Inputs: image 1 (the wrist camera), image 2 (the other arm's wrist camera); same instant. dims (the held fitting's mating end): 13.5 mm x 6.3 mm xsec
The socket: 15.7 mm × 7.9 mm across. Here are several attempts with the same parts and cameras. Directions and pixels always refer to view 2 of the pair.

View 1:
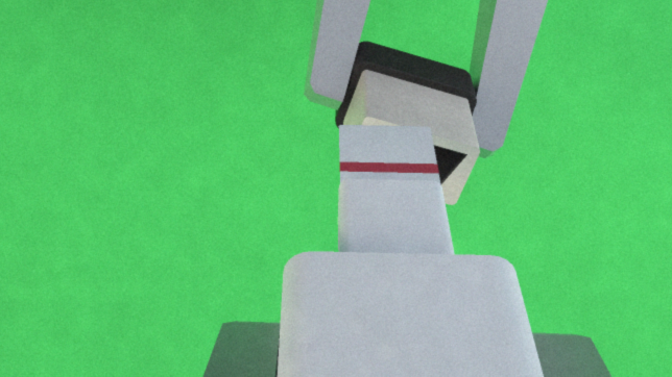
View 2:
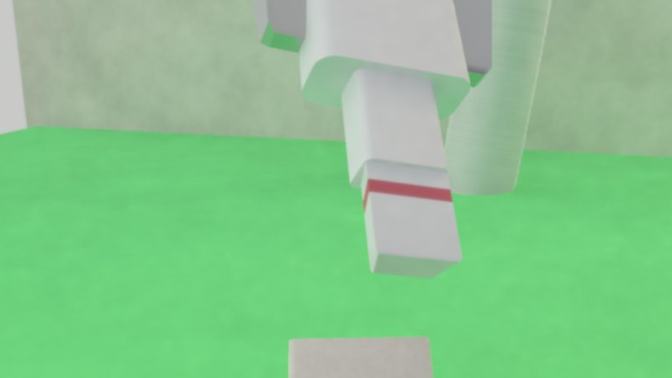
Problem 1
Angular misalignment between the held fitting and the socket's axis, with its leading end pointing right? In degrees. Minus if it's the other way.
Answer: 2

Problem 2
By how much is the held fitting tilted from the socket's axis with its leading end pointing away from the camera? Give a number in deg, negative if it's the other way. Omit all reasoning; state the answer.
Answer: -1

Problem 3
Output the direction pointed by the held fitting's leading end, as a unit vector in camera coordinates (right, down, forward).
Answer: [0.05, 0.88, -0.48]

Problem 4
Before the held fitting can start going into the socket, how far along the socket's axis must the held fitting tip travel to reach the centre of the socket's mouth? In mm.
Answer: 10.0 mm

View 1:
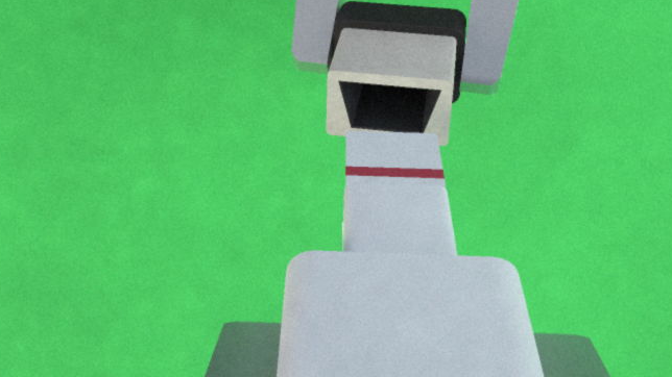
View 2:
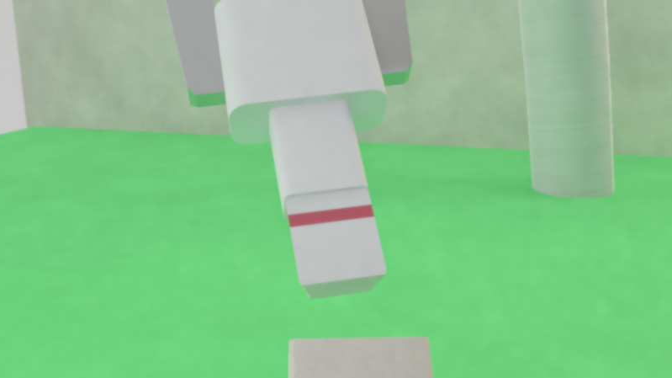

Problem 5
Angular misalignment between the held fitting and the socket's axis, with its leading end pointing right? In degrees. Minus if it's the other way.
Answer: 7

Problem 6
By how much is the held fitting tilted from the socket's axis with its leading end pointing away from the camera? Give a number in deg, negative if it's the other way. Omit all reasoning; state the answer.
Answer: 1

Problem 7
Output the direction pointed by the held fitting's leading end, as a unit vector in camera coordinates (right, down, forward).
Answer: [0.15, 0.88, -0.45]

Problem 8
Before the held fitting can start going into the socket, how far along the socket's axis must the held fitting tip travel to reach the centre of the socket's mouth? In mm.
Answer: 10.8 mm
